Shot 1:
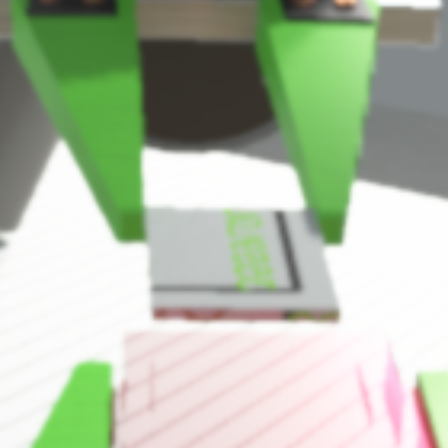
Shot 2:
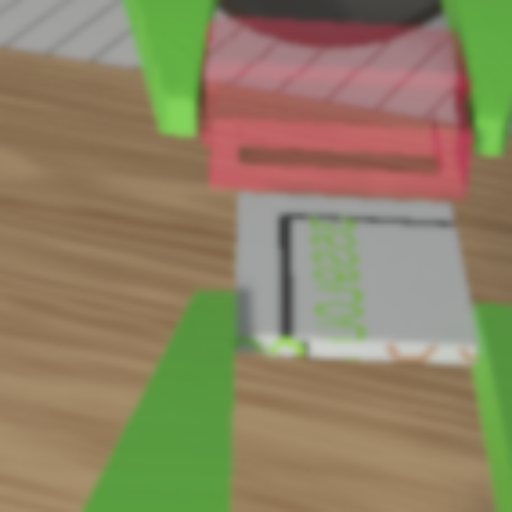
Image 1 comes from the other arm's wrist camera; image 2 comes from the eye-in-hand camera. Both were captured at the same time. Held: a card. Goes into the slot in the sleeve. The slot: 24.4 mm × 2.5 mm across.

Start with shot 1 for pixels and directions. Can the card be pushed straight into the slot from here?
Yes. It's lined up and straight, so guide it straight in.
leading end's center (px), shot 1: [246, 316]
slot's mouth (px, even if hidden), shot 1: [254, 364]
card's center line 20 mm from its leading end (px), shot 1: [235, 248]
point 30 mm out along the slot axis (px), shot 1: [236, 256]
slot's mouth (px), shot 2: [340, 160]
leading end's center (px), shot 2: [344, 205]
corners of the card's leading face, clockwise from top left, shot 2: [238, 192], [450, 203], [448, 219], [238, 209]
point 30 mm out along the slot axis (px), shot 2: [350, 280]
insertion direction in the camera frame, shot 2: [0.02, -0.49, 0.87]
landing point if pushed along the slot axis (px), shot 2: [340, 159]
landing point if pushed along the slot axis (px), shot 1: [254, 364]
